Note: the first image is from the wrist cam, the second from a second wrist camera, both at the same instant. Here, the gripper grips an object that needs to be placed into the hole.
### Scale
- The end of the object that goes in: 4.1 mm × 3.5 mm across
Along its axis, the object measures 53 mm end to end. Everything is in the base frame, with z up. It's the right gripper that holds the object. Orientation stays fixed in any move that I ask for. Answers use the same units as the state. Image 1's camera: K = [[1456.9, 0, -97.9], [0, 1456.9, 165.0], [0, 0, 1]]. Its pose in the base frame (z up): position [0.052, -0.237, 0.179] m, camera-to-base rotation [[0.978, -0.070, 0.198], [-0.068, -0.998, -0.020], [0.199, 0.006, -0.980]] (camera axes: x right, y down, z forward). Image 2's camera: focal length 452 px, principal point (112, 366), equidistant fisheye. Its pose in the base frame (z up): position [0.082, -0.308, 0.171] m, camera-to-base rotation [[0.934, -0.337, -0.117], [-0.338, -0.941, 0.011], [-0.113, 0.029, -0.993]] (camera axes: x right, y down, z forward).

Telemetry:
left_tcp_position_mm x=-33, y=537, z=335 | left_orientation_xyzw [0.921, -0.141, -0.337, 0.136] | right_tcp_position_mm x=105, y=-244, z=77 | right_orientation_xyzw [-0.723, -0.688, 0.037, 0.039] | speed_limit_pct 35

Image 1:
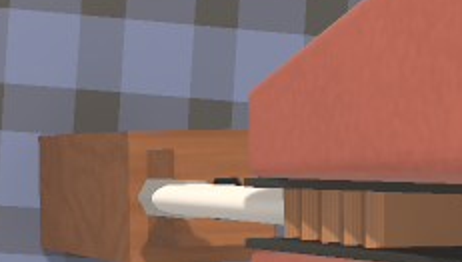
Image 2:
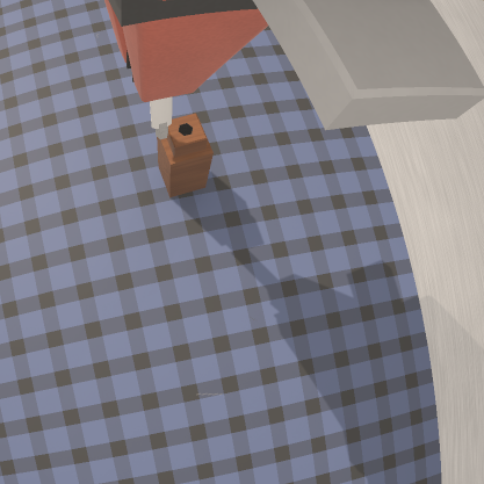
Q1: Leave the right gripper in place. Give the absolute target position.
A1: x=105, y=-244, z=77
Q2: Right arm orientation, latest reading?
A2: [-0.723, -0.688, 0.037, 0.039]
